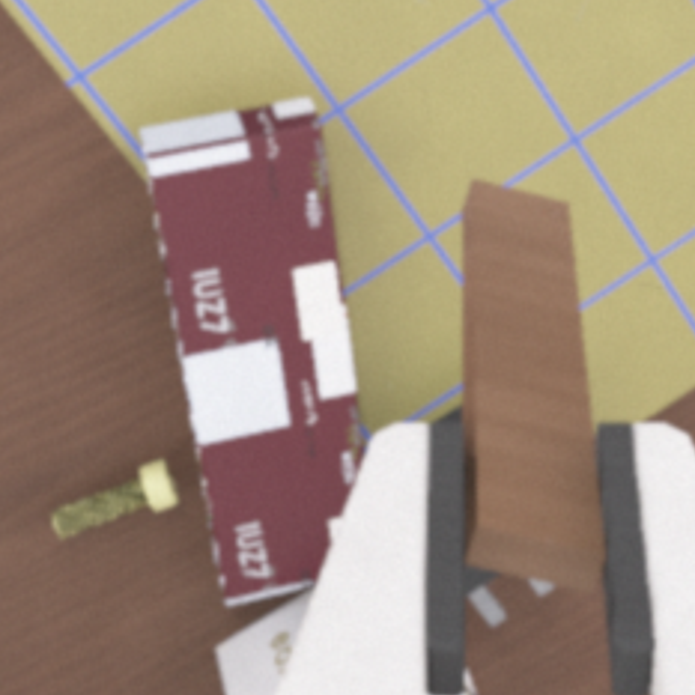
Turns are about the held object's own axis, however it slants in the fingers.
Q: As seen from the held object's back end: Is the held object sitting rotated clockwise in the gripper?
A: Yes
